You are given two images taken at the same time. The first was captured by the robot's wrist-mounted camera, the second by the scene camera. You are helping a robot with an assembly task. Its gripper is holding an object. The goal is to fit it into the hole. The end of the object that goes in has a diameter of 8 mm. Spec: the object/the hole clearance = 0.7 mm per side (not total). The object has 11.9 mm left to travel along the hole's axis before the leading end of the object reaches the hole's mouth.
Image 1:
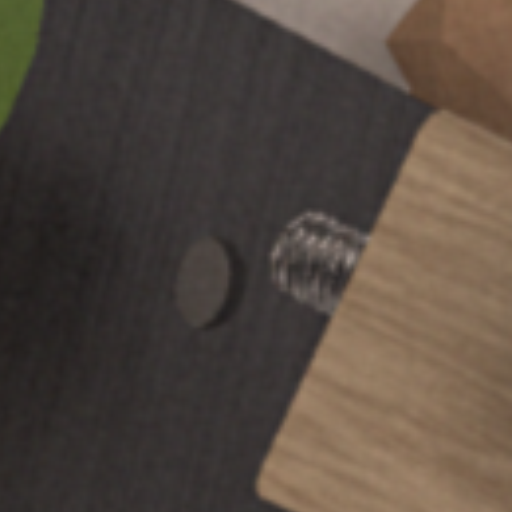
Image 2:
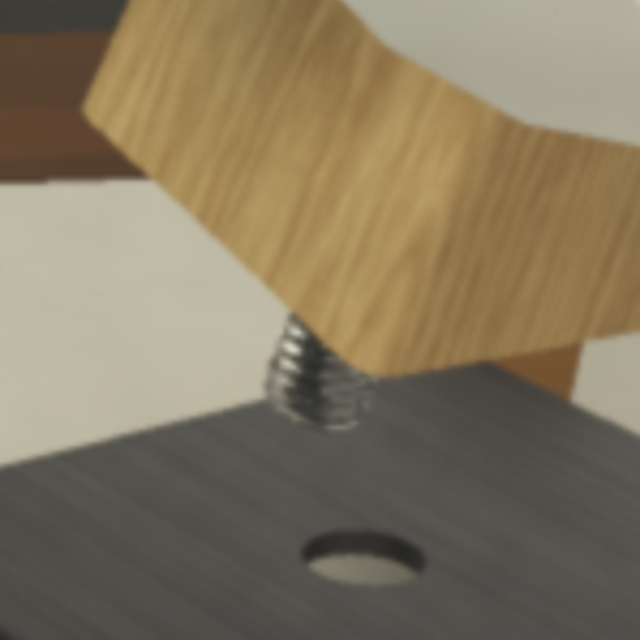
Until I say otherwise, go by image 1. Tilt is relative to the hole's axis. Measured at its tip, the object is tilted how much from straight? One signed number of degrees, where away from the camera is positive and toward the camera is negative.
-4°

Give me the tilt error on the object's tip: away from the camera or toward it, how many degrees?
Toward the camera, 4°

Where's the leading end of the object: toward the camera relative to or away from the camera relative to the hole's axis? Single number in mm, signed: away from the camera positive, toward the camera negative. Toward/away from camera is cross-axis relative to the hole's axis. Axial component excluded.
-2.9

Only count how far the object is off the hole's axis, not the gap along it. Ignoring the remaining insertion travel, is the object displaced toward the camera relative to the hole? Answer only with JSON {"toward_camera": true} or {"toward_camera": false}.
{"toward_camera": true}

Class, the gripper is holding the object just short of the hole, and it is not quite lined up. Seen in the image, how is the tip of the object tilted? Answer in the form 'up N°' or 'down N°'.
up 17°

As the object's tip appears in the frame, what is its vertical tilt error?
Tip tilted up
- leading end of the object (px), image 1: (297, 250)
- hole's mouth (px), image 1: (212, 282)
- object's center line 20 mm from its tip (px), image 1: (472, 334)
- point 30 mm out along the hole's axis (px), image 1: (475, 313)
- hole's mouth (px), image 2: (363, 557)
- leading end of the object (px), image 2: (310, 402)
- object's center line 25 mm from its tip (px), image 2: (428, 115)
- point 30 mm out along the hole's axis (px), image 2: (398, 176)
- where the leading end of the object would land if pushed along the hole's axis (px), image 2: (298, 548)
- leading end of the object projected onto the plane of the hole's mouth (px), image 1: (196, 239)

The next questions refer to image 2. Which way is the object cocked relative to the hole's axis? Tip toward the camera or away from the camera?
away

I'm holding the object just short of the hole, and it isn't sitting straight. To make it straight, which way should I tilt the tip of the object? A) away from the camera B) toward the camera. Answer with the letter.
B
